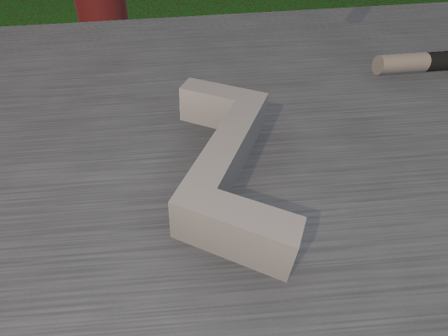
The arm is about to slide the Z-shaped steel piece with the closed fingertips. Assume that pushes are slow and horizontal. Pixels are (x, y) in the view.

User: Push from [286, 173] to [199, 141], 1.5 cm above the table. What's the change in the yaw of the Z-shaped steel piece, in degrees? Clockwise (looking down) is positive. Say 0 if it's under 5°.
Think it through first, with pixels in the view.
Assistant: In the view, it goes mostly left.
The center of mass is at [226, 155].
The push's line passes through the center of mass.
Pushing left, through the center of mass, slides it with almost no turn.
Answer: 0
